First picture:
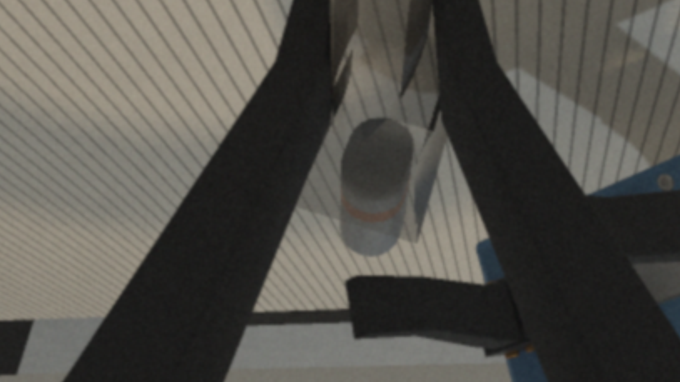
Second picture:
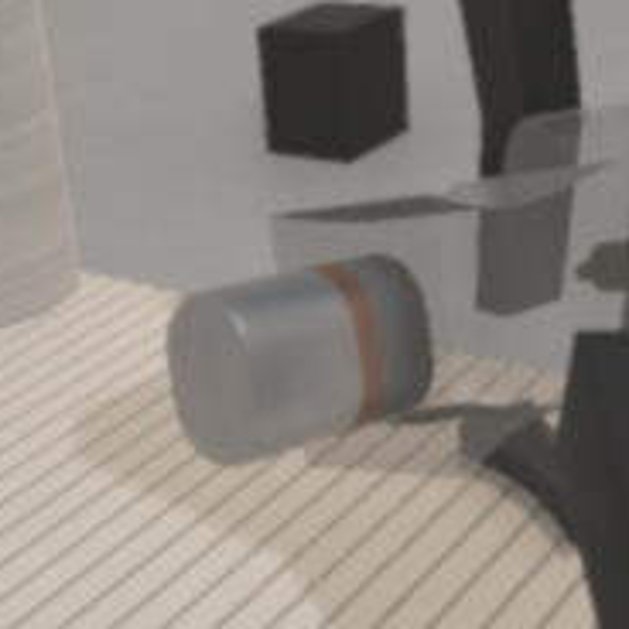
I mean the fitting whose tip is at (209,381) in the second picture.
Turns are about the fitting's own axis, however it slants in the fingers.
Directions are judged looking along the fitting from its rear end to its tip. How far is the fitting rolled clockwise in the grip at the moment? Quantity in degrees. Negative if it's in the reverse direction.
17
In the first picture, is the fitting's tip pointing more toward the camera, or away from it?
Away
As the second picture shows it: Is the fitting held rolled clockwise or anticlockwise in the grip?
Anticlockwise
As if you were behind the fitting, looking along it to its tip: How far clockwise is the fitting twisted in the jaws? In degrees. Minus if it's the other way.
17
